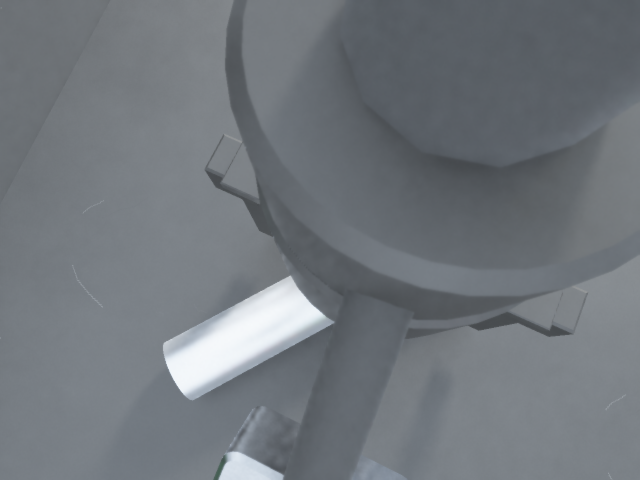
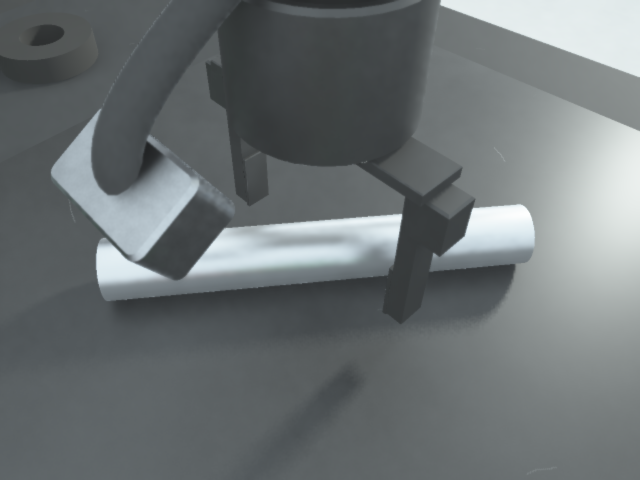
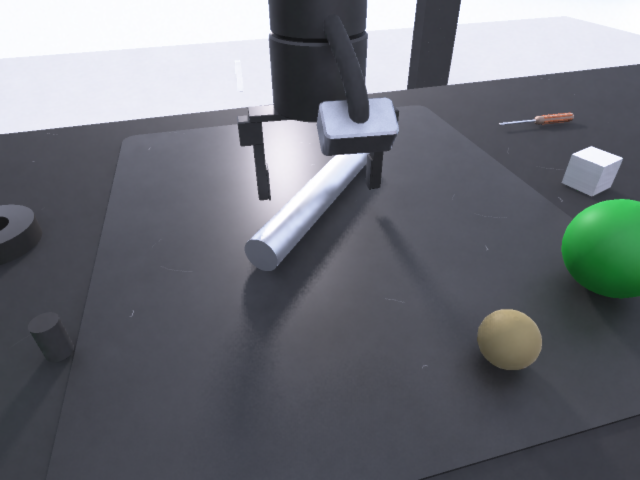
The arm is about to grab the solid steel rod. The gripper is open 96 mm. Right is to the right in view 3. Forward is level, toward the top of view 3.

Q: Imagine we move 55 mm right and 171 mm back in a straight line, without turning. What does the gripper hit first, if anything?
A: The solid steel rod
